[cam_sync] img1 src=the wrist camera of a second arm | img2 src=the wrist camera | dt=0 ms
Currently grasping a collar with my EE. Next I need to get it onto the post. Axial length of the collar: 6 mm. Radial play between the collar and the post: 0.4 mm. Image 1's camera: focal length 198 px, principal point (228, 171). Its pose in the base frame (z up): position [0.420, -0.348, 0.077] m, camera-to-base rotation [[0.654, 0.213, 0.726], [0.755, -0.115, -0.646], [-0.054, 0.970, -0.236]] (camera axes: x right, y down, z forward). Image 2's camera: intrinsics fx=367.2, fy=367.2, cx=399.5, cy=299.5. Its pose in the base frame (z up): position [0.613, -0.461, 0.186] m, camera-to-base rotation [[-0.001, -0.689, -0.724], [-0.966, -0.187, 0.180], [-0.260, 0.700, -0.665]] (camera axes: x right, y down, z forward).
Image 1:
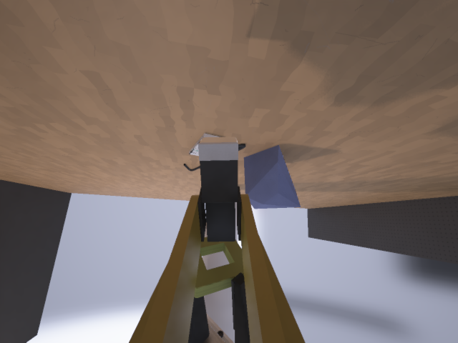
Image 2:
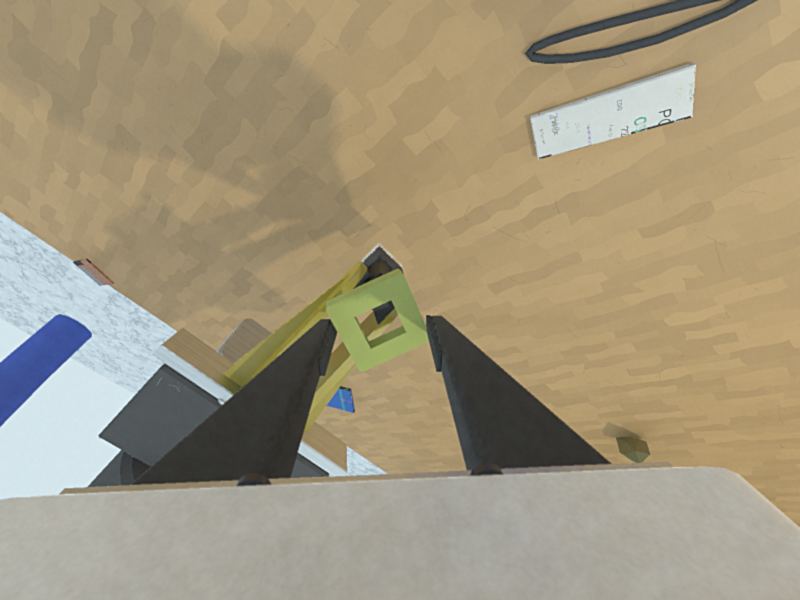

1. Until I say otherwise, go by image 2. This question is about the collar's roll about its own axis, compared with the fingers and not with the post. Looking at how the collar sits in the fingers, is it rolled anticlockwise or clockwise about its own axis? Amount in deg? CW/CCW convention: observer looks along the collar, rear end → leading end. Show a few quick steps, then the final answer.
Across its leading end, its midline runs from (342, 334) to (414, 301)
Square in the fingers, that would run from (338, 321) to (417, 314)
So it's rolled about 21° anticlockwise
Final answer: anticlockwise, 21 deg
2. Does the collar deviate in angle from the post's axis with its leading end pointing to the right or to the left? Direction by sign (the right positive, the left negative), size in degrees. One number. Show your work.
Leading end at (378, 318)
10 mm back along its center line: (382, 329)
If it were straight, that would be at (378, 328)
The difference has a component of 3.2 px to the right
At about 2.71 px/mm, that's 3.2 / 2.71 = 1.2 mm
Its rear end leans asin(1.2 / 10) = 7° that way, so its leading end points to the left
Final answer: -7
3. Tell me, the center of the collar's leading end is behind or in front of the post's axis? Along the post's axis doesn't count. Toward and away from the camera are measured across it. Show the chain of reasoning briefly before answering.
Image 2: leading end at (378, 318), post at (380, 295)
Image 1: leading end at (216, 255), post at (221, 233)
Let g be the gap along the axis, d the offset away from image 2's camera, and s the offset to the right in image 2
s ≈ -1.3 mm
In image 2 it looks 8.8 mm out along the axis: 0.34 g + 0.94 d + 0.01 s = 8.8
In image 1 it looks 11.2 mm out along the axis: 0.82 g + 0.38 d - 0.43 s = 11.2
Solving: g = 10.4 mm, d = 5.6 mm
Final answer: behind
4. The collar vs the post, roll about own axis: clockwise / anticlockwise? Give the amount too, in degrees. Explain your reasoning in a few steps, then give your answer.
Across its leading end, its midline runs from (342, 334) to (414, 301)
Matched to the post, that would run from (351, 345) to (406, 290)
So it's rolled about 22° clockwise
Final answer: clockwise, 22 deg
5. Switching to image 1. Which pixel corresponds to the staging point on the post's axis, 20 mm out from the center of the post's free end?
(222, 262)
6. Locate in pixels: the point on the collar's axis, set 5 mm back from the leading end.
(215, 262)
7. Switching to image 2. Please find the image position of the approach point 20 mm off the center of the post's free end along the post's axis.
(381, 314)
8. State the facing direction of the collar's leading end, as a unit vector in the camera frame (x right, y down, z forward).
[-0.19, -0.37, 0.91]
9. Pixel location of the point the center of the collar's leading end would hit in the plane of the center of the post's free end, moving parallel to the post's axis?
(378, 308)
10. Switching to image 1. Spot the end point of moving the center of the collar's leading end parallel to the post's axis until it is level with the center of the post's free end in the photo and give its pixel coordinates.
(215, 238)
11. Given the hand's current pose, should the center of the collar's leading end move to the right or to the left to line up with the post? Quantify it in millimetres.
right, 3.4 mm
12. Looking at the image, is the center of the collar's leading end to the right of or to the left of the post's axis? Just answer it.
left
